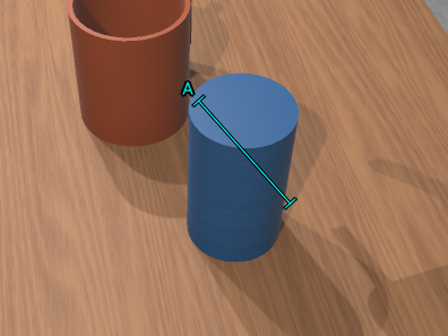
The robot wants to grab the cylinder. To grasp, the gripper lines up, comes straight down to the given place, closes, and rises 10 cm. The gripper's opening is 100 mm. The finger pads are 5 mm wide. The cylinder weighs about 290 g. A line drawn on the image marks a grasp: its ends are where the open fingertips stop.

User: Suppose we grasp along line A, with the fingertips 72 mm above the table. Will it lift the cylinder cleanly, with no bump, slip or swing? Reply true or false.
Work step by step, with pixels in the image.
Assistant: Open fingertips: (198, 100) and (290, 203)
Way in: clear.
The fingers overlap it by 33 mm from their tips.
Width at the pads: 62 mm
Once gripped, the pads press on it head-on.
Weight: about 290 g
Center of mass: (238, 171), 1 mm horizontally from the middle of where it's gripped
The pads can hold that.
Answer: true
